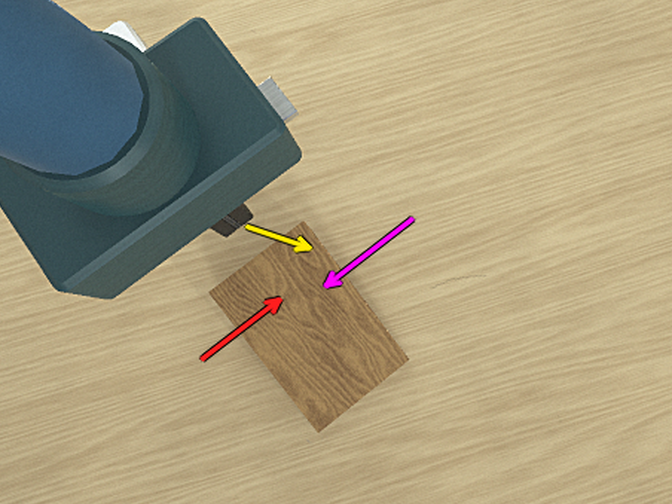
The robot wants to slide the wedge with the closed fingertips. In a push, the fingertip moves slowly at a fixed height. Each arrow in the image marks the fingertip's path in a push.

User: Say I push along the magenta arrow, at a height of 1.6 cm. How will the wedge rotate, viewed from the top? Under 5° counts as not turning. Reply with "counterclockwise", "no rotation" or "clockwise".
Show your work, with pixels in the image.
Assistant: The push goes from (411, 219) to (326, 285).
In the image, it goes mostly left.
The center of mass is at (298, 308).
The push's line passes through the center of mass.
Pushing left, through the center of mass, slides it with almost no turn.
Answer: no rotation
